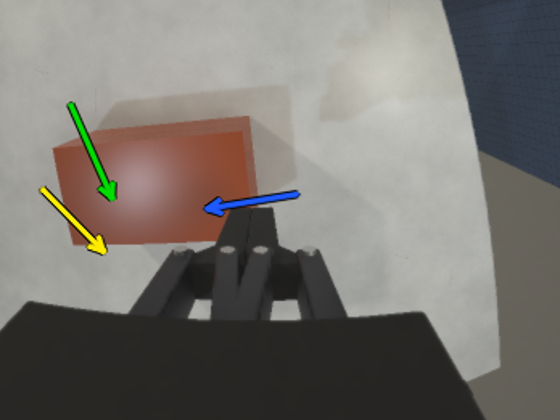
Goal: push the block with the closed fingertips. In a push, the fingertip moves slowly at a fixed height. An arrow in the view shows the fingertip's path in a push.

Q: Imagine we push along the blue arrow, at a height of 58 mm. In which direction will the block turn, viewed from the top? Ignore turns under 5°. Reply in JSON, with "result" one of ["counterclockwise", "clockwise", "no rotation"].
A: {"result": "clockwise"}
